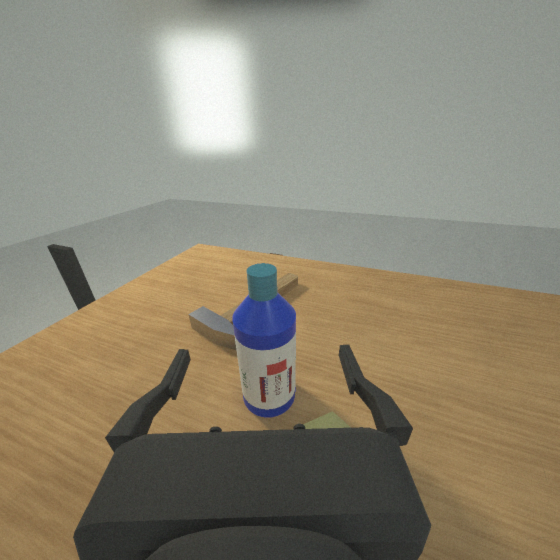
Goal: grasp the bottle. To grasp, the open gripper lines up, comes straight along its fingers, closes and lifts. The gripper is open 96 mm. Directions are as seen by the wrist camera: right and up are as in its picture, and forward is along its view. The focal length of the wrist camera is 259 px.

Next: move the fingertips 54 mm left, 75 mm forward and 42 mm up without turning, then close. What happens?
A finger hits the bottle on the way in.

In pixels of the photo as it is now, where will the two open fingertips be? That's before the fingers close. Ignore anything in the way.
(160, 285) and (263, 282)

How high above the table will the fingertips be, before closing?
161 mm

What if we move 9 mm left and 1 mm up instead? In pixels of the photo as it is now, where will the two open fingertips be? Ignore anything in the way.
(176, 352) and (325, 348)

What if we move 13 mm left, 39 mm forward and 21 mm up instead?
(190, 313) and (311, 310)

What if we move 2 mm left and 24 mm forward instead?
(198, 344) and (328, 341)

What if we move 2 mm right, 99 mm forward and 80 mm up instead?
(225, 248) and (319, 246)
